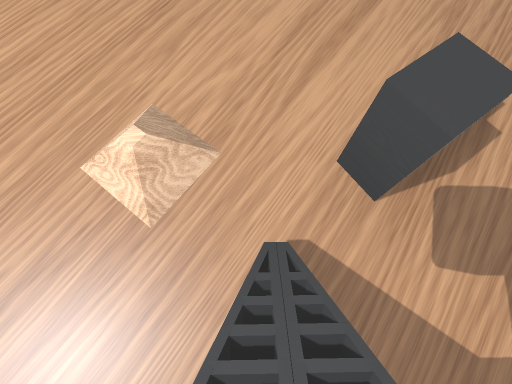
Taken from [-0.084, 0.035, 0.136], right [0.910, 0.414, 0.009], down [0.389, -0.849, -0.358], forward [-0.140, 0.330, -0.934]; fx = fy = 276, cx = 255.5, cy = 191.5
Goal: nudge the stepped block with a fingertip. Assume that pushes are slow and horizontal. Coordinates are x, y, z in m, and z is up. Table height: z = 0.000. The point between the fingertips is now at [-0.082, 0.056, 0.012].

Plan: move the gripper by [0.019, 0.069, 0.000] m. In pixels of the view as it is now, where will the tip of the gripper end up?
[362, 146]

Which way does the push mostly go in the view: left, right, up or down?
up

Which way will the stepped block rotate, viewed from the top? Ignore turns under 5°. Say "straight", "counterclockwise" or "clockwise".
clockwise

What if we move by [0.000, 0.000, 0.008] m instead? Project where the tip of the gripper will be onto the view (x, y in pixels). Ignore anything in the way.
[276, 251]

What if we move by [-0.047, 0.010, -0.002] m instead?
[193, 196]

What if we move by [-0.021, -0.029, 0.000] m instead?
[202, 296]
